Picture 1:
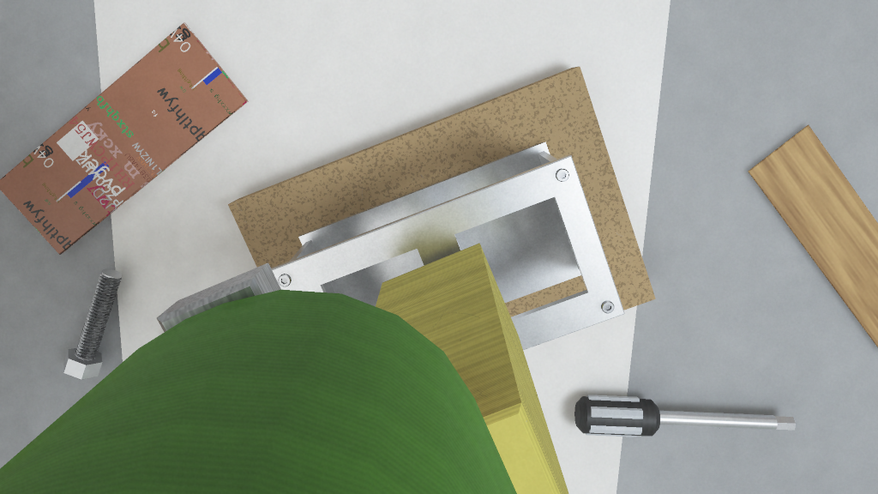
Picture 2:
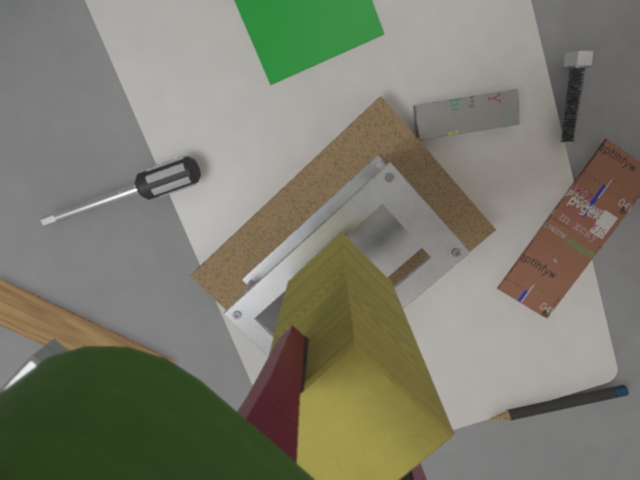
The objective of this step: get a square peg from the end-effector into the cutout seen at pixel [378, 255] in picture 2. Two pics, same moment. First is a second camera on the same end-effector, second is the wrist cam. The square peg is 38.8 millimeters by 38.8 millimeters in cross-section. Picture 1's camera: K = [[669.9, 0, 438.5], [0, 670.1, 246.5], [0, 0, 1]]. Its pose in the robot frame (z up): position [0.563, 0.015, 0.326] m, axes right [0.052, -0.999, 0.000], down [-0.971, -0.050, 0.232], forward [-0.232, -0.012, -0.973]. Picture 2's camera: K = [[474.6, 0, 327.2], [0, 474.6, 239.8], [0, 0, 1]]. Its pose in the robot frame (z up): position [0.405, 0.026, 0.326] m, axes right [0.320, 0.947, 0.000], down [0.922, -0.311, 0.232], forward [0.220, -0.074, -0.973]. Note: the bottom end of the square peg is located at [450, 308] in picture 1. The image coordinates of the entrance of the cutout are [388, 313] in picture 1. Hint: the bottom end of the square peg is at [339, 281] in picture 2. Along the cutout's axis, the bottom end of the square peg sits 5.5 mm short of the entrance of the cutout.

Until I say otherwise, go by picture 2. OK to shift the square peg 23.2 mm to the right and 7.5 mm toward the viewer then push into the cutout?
Yes. It's already straight, so go ahead.
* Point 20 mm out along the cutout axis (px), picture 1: [383, 331]
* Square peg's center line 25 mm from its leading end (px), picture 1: [452, 331]
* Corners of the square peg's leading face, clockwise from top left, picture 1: [386, 283], [477, 246], [513, 332], [425, 367]
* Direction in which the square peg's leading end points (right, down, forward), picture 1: [0.00, -0.23, 0.97]
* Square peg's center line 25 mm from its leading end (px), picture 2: [341, 297]
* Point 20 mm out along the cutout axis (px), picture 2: [383, 266]
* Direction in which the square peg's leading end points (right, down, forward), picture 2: [0.00, -0.23, 0.97]
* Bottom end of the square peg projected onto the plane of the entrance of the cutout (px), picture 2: [339, 278]
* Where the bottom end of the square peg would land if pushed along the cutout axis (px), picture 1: [450, 303]
